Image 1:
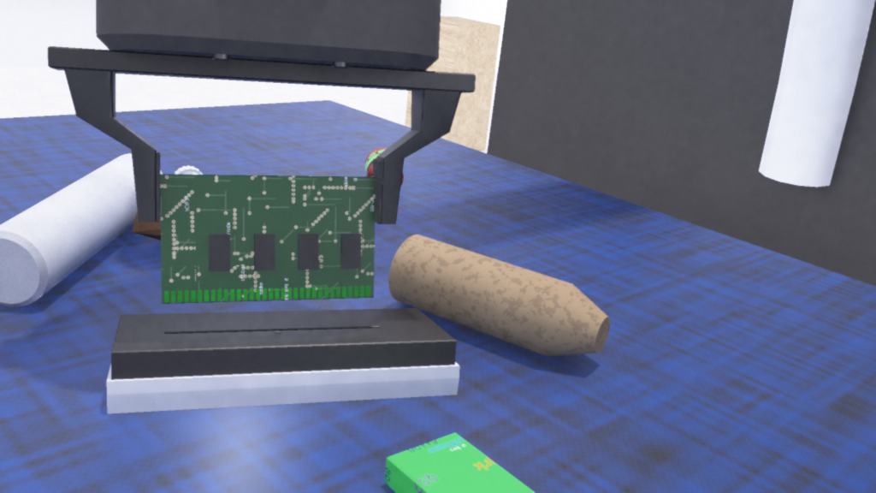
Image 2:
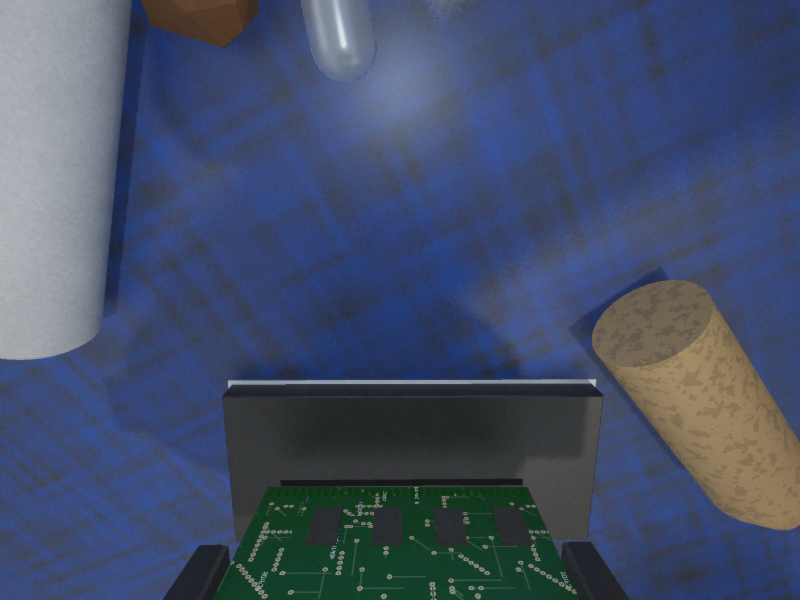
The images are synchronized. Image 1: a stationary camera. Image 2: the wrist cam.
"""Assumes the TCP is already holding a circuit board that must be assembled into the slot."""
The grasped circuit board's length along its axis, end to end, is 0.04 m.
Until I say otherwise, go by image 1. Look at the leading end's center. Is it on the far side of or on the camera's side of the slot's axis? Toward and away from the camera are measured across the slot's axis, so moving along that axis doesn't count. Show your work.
Image 1: leading end at (271, 300), slot at (276, 329)
Image 2: leading end at (398, 489), slot at (402, 483)
Let g be the gap along the axis, d the offset away from image 1's camera, and s the offset to the right in image 1
s ≈ -1.8 mm
In image 1 it looks 9.5 mm out along the axis: 0.97 g + 0.25 d = 9.5
In image 2 it looks 1.4 mm out along the axis: 0.58 g - 0.81 d + 0.11 s = 1.4
Solving: g = 8.7 mm, d = 4.3 mm
=> far side

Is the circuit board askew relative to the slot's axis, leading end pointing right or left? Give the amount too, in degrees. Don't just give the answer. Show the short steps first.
Leading end at (271, 300)
30 mm back along its center line: (271, 207)
If it were straight, that would be at (273, 208)
The difference has a component of 1.6 px left
At about 3.19 px/mm, that's 1.6 / 3.19 = 0.5 mm
Its back end leans asin(0.5 / 30) = 1° that way, so its leading end points right
=> right, 1°

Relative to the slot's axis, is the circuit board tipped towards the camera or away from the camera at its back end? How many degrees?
away, 3°
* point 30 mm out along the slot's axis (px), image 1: (278, 237)
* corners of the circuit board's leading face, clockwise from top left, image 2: (273, 486), (522, 486), (522, 492), (273, 492)
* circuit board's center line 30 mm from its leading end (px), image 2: (396, 579)
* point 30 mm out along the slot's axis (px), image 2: (404, 568)
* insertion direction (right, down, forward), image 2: [-0.02, -0.23, 0.97]
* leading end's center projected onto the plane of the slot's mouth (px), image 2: (397, 469)
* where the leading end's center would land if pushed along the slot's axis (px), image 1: (270, 326)
